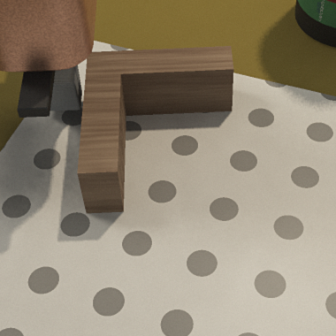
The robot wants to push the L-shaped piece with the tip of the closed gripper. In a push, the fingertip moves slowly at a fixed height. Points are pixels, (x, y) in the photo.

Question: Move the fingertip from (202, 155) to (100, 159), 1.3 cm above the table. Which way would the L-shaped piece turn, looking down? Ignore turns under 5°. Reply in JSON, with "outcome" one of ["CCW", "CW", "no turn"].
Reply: {"outcome": "CW"}
